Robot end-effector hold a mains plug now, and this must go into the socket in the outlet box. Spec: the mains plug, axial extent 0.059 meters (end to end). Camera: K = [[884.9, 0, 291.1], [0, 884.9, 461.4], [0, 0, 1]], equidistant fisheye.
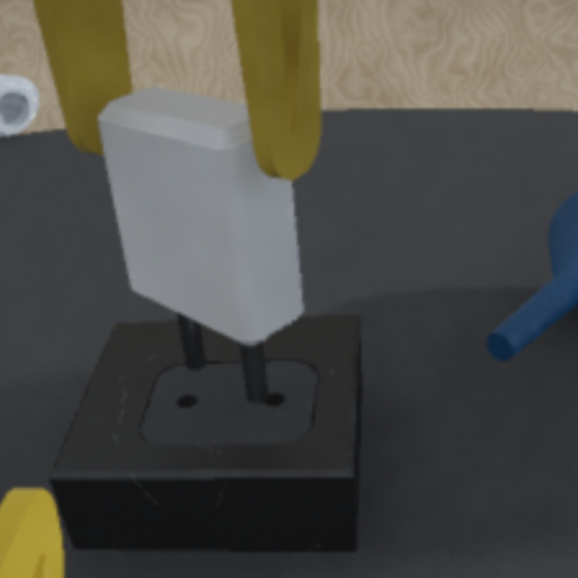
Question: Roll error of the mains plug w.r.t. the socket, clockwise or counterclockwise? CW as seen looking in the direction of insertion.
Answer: clockwise
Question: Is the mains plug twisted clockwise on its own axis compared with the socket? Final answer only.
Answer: yes
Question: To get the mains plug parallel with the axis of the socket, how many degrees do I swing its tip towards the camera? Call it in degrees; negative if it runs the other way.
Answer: 0
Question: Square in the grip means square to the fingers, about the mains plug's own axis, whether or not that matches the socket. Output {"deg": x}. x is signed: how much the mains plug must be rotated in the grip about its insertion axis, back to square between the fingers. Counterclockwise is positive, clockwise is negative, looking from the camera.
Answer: {"deg": 13}
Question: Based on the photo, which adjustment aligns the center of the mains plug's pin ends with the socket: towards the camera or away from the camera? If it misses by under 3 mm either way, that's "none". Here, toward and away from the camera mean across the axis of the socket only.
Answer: away
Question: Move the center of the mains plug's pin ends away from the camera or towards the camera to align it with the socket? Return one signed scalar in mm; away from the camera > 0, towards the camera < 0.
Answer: +4.2
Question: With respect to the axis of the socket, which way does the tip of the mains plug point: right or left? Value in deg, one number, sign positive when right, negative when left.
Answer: 0
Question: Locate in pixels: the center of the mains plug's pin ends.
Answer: (226, 382)
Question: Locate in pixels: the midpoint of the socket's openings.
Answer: (230, 400)
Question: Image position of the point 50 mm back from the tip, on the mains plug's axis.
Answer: (191, 153)
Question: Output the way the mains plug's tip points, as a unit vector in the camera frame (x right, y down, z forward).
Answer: [0.08, 0.75, 0.65]
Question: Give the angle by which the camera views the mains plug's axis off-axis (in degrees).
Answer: 55°
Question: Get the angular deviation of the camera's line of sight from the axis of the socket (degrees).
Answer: 54°
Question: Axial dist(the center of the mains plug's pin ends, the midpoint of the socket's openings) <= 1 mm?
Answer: no
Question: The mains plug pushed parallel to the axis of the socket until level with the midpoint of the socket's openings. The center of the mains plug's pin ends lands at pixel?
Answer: (231, 412)
